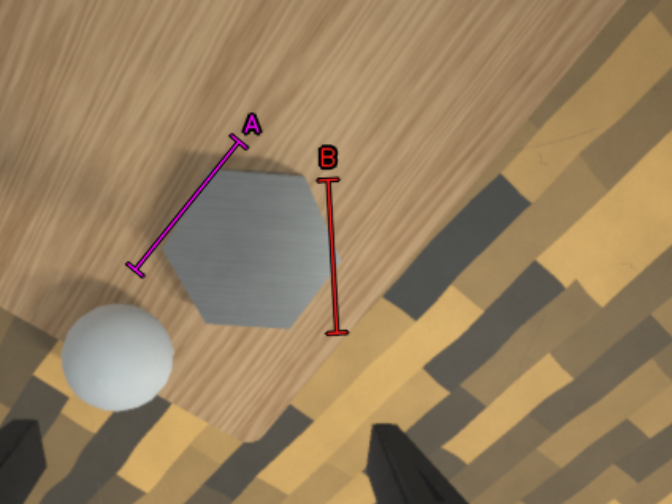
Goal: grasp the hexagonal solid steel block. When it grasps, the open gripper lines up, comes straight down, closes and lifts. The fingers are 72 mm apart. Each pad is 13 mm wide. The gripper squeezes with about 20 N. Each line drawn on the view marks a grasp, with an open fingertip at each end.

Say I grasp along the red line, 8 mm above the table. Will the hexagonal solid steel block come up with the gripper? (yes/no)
no
